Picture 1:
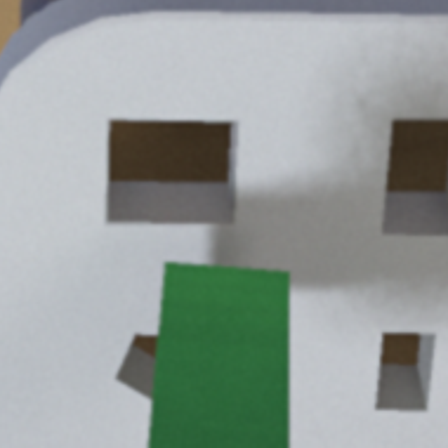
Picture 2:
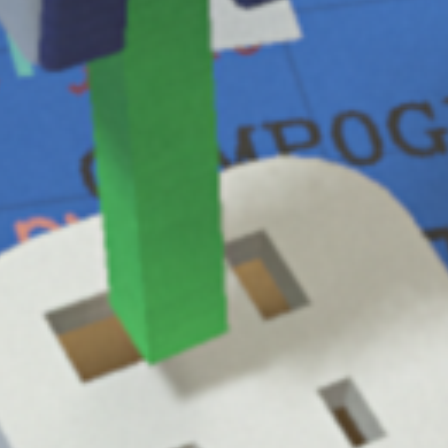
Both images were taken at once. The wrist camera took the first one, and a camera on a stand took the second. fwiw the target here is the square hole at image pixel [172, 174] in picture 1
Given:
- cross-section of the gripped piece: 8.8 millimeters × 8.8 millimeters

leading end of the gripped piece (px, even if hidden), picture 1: (224,314)
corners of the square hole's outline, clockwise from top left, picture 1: (109,120), (239,122), (233,226), (107,224)
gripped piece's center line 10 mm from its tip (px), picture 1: (220,405)
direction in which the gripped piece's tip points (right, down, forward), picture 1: [0.14, -0.36, 0.92]
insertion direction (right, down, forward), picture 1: [0.04, -0.44, 0.90]
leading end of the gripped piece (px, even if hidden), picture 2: (168,320)
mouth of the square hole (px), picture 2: (103,332)
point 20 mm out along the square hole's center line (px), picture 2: (117,212)
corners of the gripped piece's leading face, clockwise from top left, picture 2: (114,307), (186,277), (223,333), (151,364)
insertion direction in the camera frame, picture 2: [-0.04, 0.70, 0.71]
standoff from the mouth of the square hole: 8.1 mm
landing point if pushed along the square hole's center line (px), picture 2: (162,367)
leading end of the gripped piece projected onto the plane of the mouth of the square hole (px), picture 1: (217,241)
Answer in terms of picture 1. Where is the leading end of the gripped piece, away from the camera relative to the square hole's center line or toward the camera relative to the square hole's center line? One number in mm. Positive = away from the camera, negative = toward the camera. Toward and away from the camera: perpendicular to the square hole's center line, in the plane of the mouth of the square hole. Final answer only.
+6.5
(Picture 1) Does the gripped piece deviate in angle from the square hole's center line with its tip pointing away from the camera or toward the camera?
away
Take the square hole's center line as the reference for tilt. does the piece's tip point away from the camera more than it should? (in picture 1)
yes
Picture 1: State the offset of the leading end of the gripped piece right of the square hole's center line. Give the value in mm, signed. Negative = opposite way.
+2.9
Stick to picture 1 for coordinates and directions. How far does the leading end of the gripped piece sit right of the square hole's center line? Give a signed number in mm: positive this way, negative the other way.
+2.9
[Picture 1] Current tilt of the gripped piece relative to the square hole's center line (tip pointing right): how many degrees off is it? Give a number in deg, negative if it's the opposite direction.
+5
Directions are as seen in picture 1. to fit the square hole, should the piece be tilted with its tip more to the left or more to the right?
left
